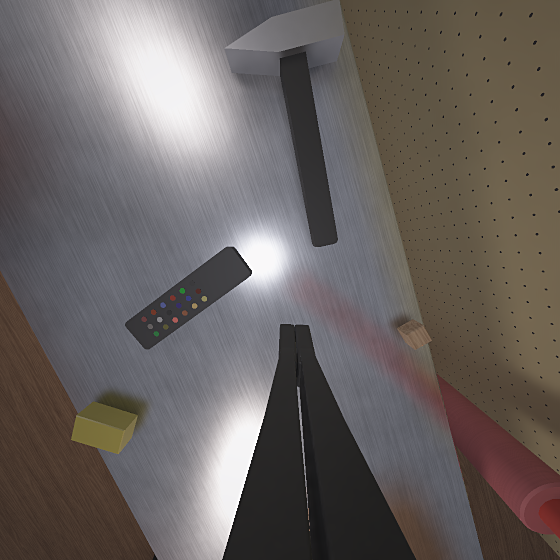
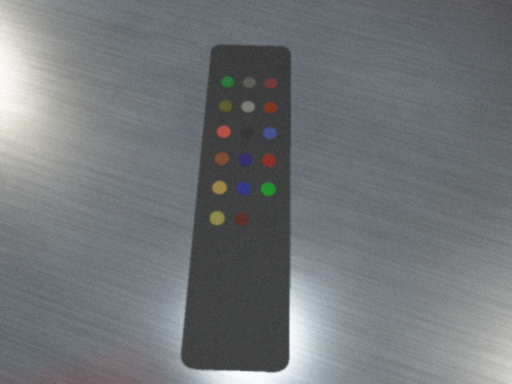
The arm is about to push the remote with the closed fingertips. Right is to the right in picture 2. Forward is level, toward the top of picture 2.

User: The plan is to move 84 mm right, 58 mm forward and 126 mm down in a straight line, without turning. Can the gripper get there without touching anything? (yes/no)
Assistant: yes
